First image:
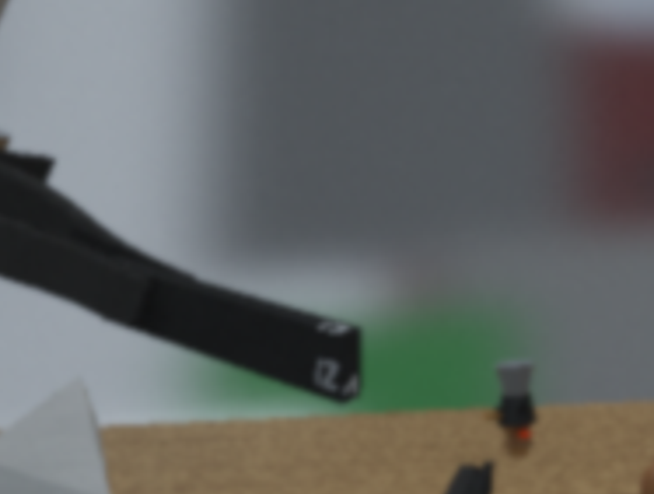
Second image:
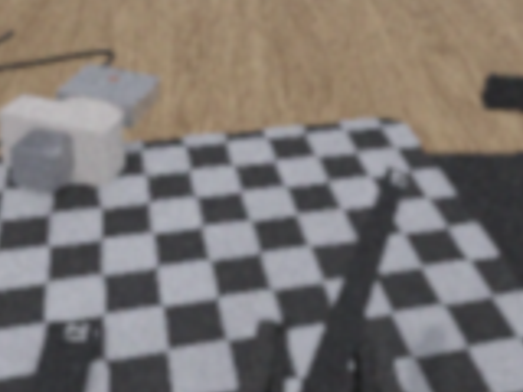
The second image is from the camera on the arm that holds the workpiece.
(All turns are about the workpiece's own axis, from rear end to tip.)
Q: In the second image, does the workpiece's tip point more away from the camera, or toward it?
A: Away
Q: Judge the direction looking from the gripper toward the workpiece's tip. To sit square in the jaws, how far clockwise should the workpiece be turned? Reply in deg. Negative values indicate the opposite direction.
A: -15
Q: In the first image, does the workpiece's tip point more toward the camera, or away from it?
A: Toward
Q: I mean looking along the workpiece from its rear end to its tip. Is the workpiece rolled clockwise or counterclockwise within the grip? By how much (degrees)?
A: Clockwise, 15 degrees
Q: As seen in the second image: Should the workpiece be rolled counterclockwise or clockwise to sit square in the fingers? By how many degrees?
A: Counterclockwise, 15 degrees
